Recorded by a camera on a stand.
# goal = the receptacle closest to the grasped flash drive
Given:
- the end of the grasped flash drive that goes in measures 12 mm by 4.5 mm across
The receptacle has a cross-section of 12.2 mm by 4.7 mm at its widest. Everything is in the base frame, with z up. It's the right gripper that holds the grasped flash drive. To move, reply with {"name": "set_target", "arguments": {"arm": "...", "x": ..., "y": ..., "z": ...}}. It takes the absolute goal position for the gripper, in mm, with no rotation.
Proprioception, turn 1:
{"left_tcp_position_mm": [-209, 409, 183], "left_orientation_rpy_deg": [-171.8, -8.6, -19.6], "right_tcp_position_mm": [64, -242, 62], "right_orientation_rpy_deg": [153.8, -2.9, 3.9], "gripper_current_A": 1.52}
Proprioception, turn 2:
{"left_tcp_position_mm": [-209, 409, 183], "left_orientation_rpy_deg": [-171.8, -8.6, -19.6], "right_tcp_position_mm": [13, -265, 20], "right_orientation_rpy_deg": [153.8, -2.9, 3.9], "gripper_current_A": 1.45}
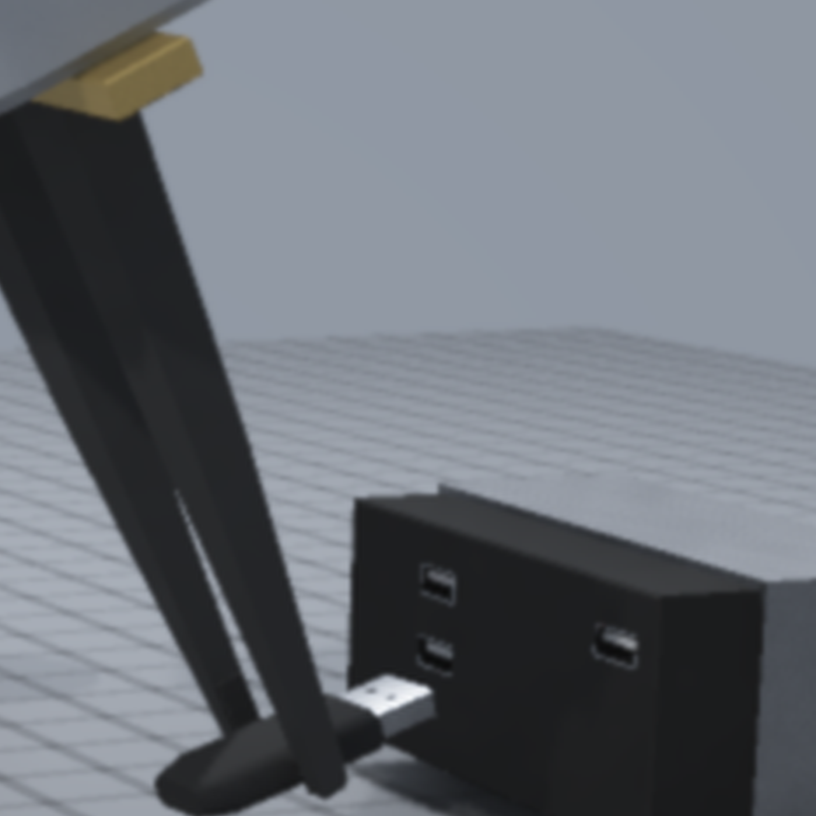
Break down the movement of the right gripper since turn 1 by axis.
[-51, -23, -42]
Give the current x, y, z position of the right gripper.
[13, -265, 20]
